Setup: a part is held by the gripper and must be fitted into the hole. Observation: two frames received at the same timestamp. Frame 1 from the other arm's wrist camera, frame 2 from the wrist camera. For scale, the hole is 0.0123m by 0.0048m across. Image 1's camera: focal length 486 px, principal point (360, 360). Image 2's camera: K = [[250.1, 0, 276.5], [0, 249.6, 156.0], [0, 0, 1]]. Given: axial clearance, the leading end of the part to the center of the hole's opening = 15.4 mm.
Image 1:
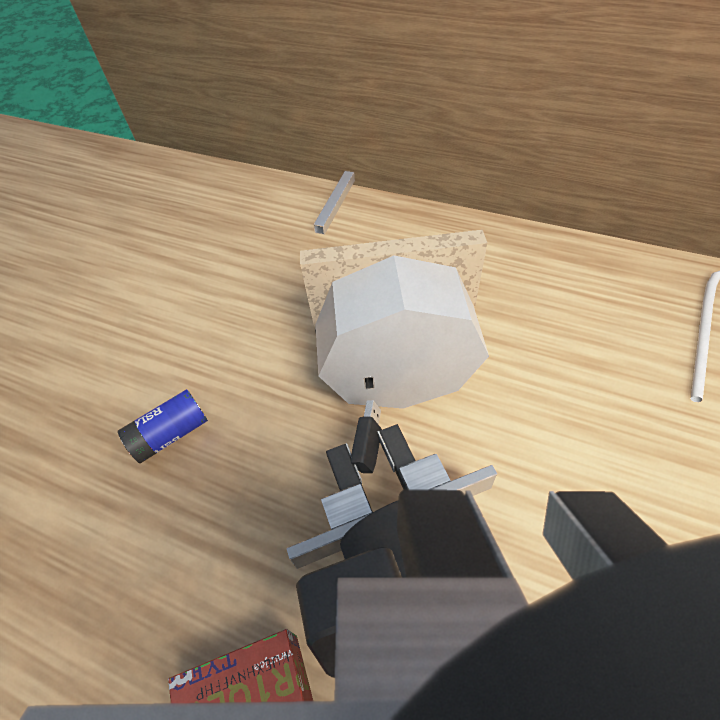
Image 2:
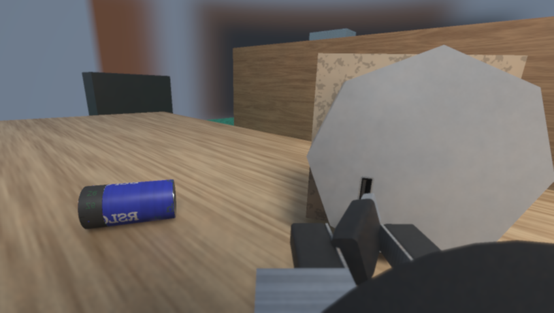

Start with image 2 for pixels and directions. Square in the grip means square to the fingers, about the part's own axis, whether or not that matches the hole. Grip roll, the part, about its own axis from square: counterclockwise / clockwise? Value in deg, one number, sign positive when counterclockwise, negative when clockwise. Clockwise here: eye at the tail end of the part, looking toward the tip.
22

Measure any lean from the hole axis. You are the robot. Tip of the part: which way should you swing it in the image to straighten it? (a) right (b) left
b

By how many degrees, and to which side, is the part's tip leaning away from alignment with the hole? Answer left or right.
15 degrees, right

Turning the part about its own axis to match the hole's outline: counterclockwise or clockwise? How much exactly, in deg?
clockwise, 21°

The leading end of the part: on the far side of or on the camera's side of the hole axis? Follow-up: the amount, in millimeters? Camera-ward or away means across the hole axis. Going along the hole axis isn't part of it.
far side, 1.4 mm

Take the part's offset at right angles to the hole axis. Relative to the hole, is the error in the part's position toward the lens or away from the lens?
Away from the lens

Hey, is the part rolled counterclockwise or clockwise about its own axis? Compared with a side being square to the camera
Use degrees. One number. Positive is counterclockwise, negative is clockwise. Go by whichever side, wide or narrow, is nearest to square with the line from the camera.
32

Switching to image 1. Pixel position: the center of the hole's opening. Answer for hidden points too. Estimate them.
(369, 383)

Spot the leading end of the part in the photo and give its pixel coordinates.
(374, 405)

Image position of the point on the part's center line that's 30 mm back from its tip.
(365, 451)

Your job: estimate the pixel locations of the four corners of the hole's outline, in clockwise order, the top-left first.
(364, 378), (372, 377), (373, 387), (365, 388)

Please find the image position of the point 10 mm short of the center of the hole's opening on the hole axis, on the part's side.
(371, 397)

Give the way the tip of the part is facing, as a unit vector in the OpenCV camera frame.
[0.18, -0.82, 0.54]

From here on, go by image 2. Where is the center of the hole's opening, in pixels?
(365, 189)

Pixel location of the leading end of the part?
(372, 206)

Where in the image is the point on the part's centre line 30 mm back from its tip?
(356, 244)

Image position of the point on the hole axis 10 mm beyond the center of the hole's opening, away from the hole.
(367, 198)

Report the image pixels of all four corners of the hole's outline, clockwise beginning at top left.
(361, 177), (372, 178), (368, 202), (358, 200)

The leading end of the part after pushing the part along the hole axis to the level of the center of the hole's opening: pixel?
(367, 192)

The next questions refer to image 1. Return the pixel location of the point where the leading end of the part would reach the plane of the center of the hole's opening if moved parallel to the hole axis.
(371, 383)

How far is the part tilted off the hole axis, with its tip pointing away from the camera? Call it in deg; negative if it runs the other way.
0
